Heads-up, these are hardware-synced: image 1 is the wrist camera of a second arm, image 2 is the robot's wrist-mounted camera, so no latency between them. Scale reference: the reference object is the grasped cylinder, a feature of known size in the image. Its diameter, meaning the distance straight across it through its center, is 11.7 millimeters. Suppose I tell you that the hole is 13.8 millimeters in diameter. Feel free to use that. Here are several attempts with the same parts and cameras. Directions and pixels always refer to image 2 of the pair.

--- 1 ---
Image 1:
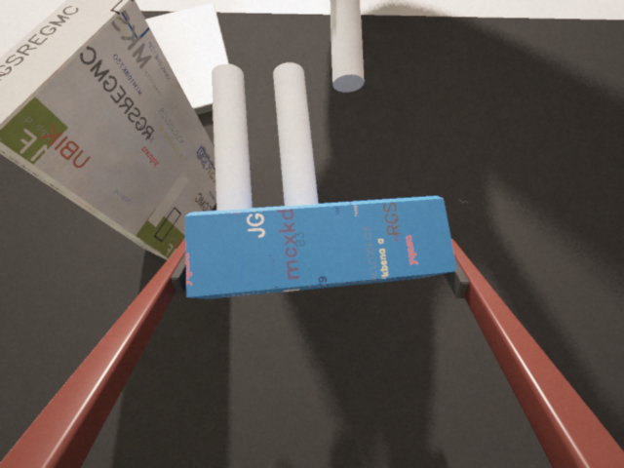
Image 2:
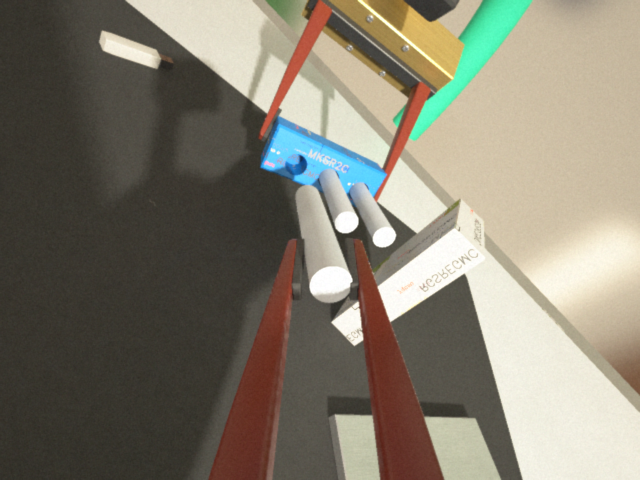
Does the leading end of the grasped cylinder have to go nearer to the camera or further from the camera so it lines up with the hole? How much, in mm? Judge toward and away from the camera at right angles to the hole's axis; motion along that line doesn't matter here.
1.4 mm further

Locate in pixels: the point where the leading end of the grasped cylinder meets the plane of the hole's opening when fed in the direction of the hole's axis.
[299, 161]

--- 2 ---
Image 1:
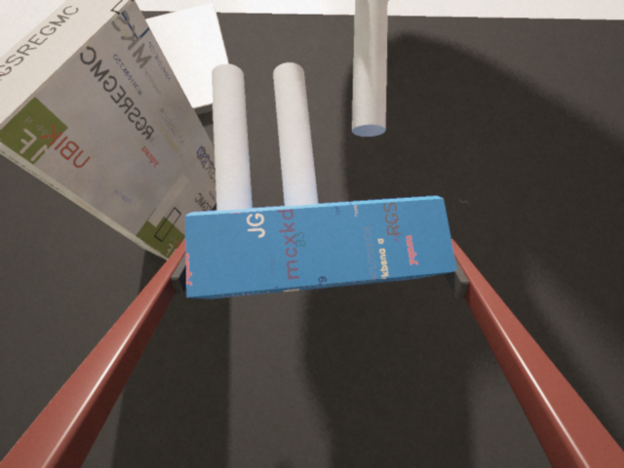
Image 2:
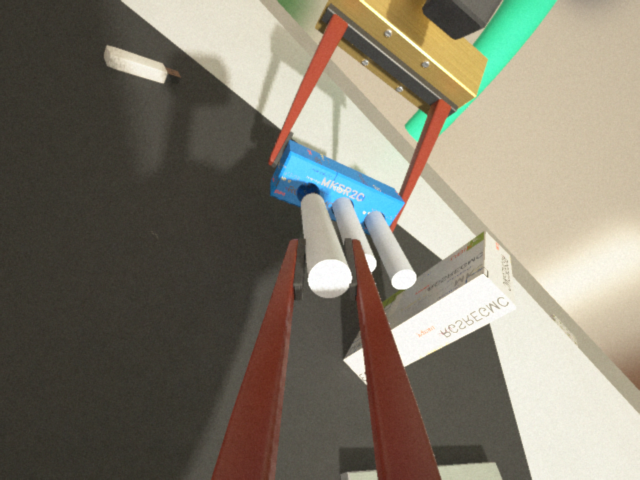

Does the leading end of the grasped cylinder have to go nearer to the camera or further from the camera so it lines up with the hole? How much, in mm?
6.7 mm further

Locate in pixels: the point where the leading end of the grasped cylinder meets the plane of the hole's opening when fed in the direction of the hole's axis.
[308, 182]

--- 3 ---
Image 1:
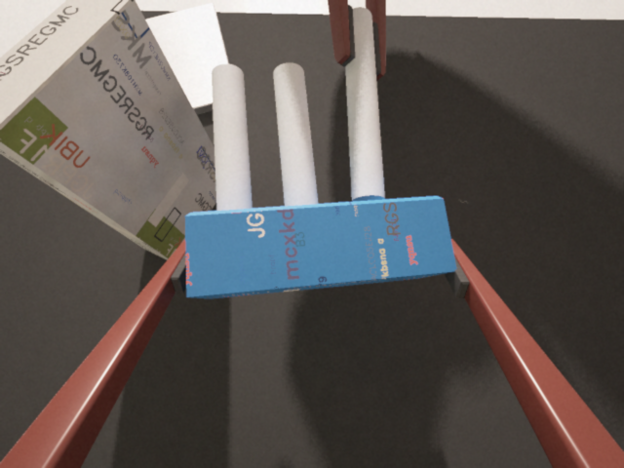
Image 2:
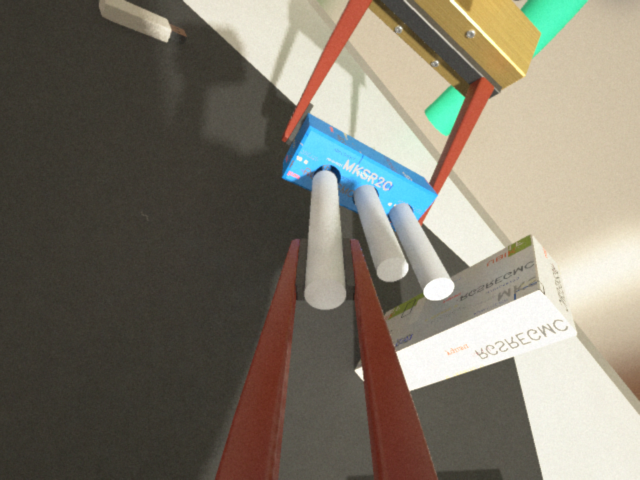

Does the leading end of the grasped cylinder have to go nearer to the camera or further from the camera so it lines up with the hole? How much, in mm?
0.4 mm further

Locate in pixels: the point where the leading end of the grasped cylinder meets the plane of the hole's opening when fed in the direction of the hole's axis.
[323, 177]

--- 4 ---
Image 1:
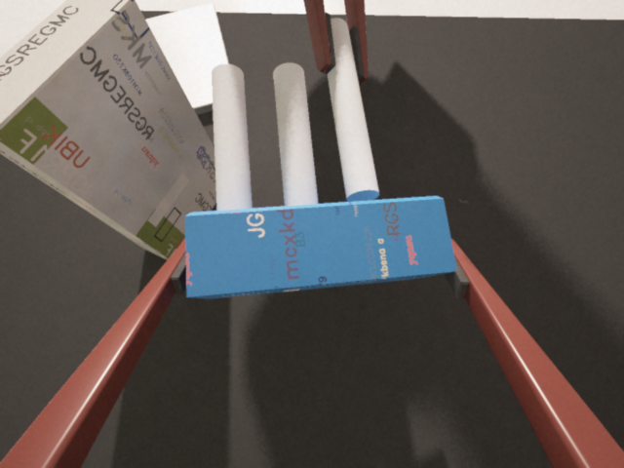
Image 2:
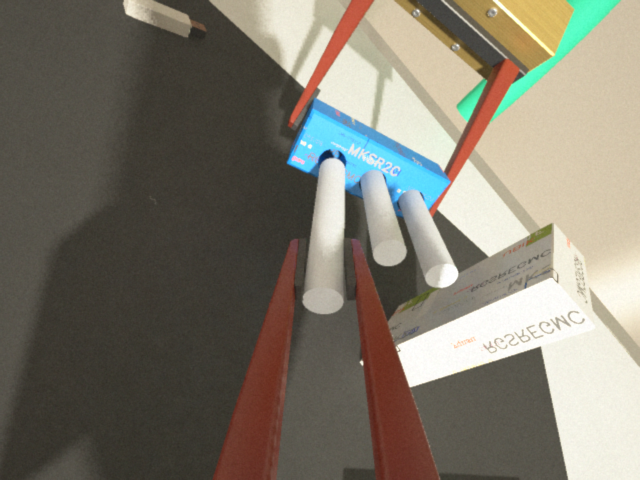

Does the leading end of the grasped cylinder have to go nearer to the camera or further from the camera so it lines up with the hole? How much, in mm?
0.7 mm nearer

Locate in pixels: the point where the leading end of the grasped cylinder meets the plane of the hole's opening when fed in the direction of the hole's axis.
[332, 164]
